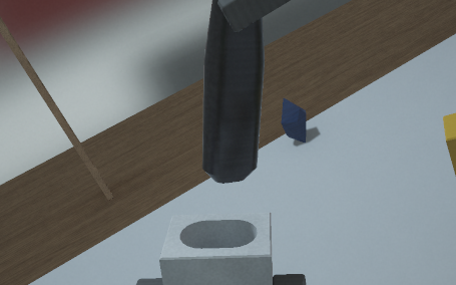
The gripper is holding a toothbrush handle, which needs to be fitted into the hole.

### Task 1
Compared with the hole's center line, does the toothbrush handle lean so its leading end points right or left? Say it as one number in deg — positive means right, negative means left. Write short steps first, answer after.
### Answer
Leading end at (229, 177)
30 mm back along its center line: (233, 82)
If it were straight, that would be at (222, 81)
The difference has a component of 10.9 px right
At about 3.64 px/mm, that's 10.9 / 3.64 = 3.0 mm
Its rear end leans asin(3.0 / 30) = 6° that way, so its leading end points left
So: -6
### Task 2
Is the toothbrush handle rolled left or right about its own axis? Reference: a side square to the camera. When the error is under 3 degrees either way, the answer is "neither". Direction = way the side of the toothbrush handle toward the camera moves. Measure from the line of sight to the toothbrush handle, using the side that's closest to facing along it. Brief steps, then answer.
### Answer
Across its leading end, its midline runs from (213, 179) to (244, 175)
Square to the camera, that would run from (213, 177) to (246, 178)
So it's rolled about 21° right
So: Right
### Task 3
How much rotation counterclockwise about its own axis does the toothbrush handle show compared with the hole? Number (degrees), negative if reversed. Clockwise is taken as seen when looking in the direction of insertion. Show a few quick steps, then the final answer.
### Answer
Across its leading end, its midline runs from (213, 179) to (244, 175)
Matched to the hole, that would run from (213, 176) to (245, 178)
So it's rolled about 24° counterclockwise
So: +24
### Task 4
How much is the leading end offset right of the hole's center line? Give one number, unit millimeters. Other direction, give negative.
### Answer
+4.1
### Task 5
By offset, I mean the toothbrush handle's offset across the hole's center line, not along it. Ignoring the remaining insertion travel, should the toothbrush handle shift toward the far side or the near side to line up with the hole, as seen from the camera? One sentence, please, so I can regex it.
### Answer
It should shift toward the near side.
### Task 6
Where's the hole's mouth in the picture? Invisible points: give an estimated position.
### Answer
(218, 233)
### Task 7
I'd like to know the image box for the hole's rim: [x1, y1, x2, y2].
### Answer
[180, 219, 256, 248]
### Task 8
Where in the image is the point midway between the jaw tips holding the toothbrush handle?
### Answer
(220, 9)
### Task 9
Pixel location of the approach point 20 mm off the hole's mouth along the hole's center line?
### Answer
(212, 163)
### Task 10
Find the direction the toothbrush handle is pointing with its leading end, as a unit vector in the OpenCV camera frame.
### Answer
[-0.10, 0.87, 0.48]
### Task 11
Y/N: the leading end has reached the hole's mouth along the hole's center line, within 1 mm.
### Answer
Yes
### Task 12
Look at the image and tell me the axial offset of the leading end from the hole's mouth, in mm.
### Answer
0.6
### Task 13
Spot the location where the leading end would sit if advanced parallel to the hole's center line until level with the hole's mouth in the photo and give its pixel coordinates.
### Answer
(229, 179)
